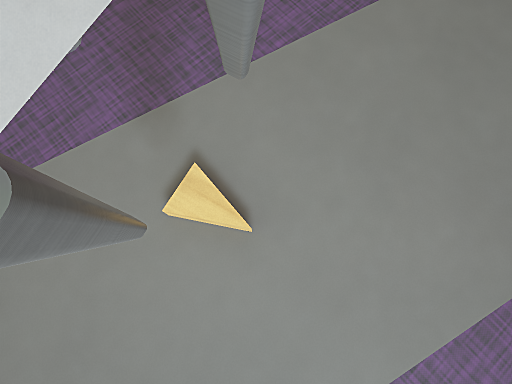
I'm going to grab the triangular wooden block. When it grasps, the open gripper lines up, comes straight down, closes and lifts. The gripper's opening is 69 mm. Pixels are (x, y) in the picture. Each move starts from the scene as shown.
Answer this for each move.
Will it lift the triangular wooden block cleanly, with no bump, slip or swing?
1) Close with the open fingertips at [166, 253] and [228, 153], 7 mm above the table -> Yes
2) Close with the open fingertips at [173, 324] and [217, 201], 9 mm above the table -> No
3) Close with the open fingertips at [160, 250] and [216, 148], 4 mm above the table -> Yes
